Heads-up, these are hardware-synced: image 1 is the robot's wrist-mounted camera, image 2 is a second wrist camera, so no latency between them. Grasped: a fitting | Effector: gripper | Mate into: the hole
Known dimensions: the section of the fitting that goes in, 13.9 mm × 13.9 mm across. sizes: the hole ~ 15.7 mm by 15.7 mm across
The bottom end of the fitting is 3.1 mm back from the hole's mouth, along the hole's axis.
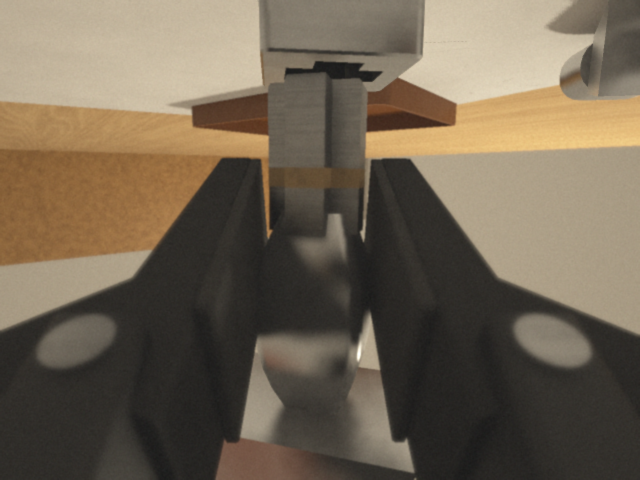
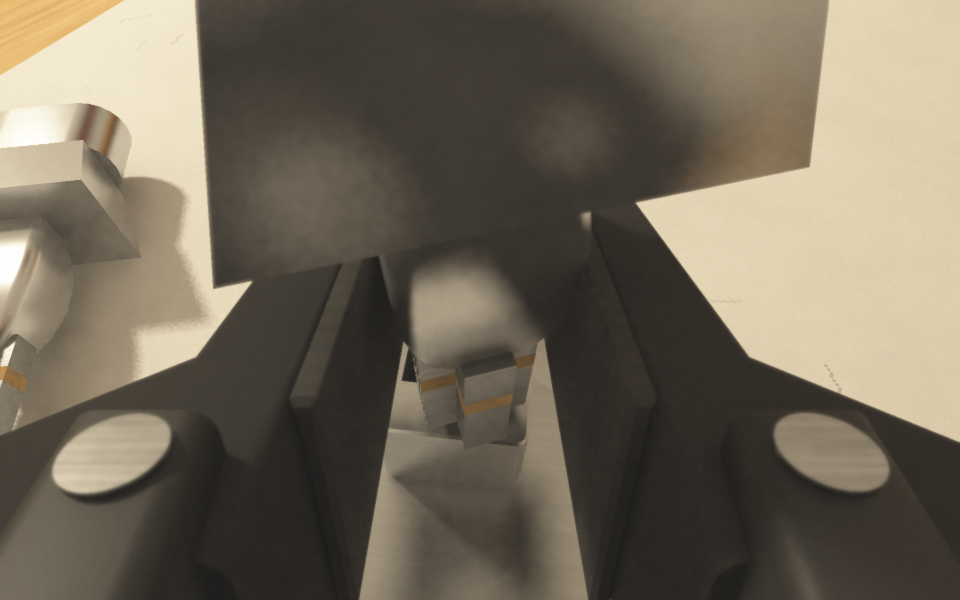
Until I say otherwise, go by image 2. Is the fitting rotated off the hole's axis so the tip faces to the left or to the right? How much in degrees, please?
left, 1°
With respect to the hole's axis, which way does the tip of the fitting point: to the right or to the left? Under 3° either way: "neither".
neither
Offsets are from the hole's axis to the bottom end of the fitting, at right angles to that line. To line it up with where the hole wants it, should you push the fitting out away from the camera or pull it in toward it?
Push out
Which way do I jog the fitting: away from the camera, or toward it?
away
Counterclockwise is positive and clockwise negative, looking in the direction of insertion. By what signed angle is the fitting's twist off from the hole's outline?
+22°
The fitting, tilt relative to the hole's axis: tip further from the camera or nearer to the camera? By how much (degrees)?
0°
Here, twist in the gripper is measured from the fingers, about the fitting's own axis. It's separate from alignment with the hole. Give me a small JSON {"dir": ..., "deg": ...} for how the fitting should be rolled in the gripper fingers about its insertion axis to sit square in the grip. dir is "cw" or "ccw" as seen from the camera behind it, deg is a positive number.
{"dir": "cw", "deg": 16}
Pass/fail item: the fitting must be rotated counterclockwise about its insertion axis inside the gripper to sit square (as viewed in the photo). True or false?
False
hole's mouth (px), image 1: (332, 75)
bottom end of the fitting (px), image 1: (318, 85)
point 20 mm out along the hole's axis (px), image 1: (331, 196)
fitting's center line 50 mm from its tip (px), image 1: (315, 392)
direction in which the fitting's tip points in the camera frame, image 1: [0.01, -0.99, -0.17]
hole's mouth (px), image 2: (456, 364)
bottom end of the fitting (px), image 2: (471, 399)
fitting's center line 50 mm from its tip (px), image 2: (476, 95)
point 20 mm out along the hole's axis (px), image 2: (452, 288)
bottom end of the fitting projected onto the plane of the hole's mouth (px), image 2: (471, 408)
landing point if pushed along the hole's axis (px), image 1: (318, 63)
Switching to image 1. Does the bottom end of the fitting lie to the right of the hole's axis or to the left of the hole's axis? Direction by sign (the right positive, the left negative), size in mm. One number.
-2
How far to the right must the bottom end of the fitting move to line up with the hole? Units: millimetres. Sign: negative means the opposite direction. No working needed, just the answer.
2
